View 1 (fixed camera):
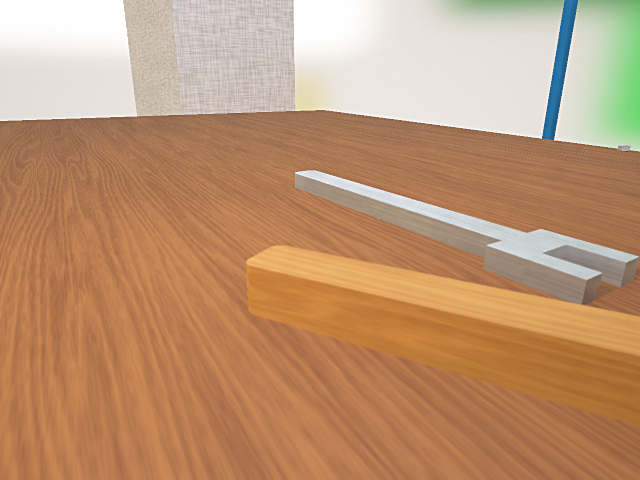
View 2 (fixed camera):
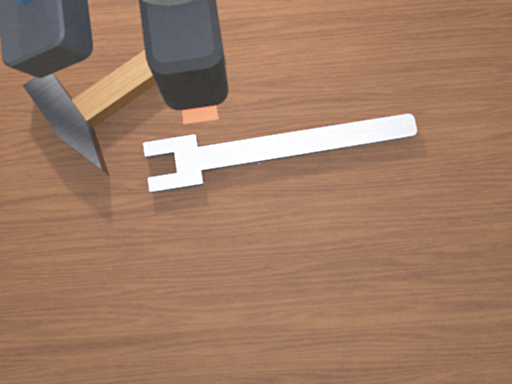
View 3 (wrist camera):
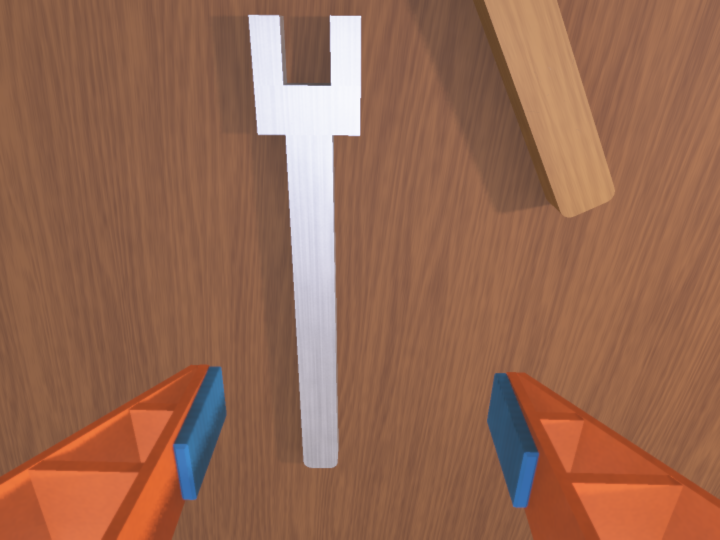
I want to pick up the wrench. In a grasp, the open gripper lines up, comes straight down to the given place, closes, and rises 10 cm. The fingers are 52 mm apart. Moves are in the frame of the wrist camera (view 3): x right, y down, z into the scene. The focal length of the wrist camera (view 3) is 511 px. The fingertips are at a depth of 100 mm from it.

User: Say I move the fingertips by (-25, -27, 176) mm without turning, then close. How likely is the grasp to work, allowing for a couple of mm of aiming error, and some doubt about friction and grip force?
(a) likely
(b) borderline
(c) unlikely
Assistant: a
